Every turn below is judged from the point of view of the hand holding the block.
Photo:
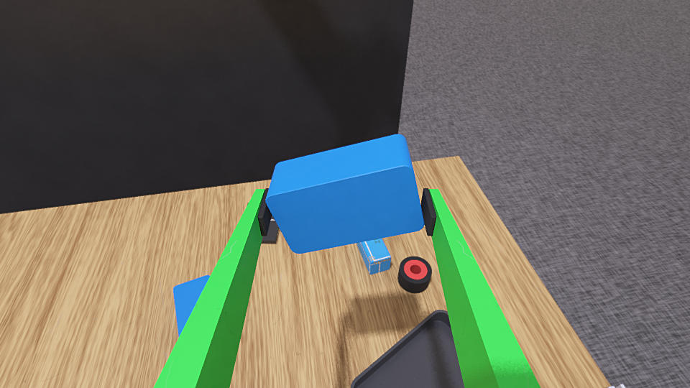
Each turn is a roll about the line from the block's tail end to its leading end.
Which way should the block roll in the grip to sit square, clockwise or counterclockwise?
clockwise
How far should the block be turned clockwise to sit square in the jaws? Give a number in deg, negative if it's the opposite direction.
16
